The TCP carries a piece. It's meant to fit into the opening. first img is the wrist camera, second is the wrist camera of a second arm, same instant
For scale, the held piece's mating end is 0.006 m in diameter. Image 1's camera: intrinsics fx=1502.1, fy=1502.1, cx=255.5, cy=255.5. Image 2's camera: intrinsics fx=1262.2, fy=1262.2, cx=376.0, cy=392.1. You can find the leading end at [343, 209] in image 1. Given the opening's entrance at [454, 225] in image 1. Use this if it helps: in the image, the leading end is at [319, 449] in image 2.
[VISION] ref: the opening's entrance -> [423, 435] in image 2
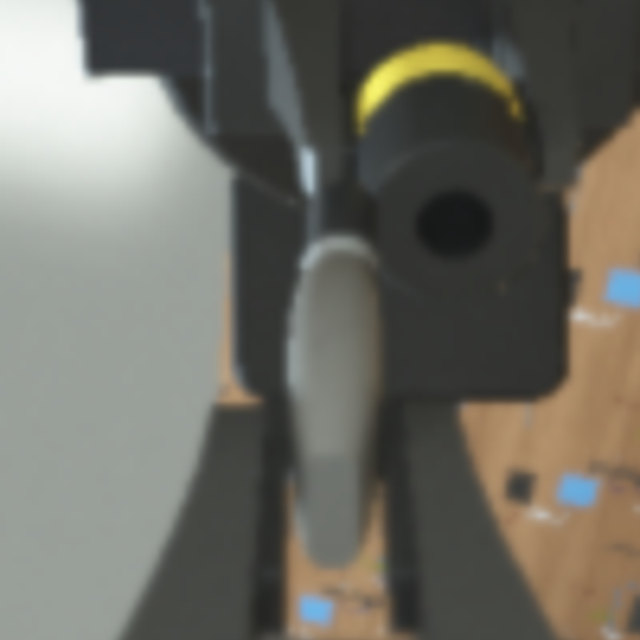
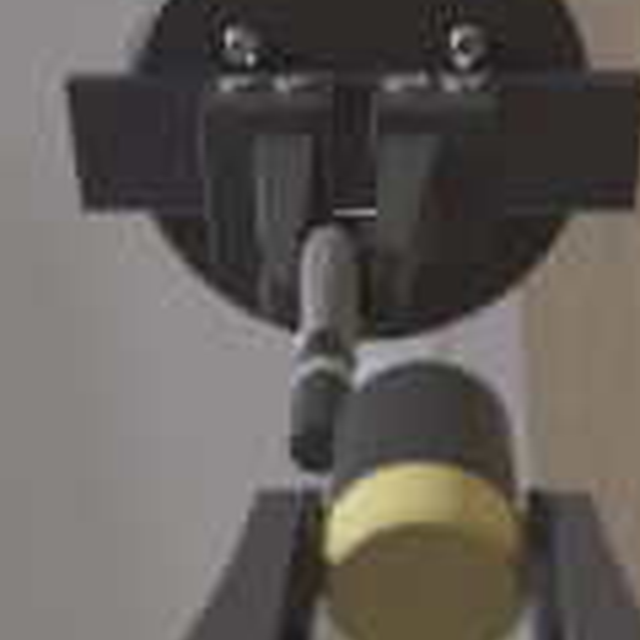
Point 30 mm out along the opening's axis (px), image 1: [488, 419]
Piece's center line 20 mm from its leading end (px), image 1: [338, 332]
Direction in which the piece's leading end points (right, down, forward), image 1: [0.07, -0.49, 0.87]
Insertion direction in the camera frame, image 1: [0.04, -0.47, 0.88]
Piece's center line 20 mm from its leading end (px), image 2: [327, 347]
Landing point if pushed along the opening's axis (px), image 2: [319, 451]
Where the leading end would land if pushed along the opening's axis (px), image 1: [343, 208]
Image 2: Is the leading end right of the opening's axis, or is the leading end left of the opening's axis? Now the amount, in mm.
10 mm left
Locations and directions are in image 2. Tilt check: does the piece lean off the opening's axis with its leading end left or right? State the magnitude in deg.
2° right
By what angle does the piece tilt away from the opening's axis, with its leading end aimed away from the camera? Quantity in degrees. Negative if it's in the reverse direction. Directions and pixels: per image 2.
1
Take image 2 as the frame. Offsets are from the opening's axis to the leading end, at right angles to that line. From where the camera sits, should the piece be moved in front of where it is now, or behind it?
in front
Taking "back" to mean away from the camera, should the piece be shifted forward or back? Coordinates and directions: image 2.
forward
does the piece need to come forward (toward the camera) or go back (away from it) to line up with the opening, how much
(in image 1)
back, 3 mm
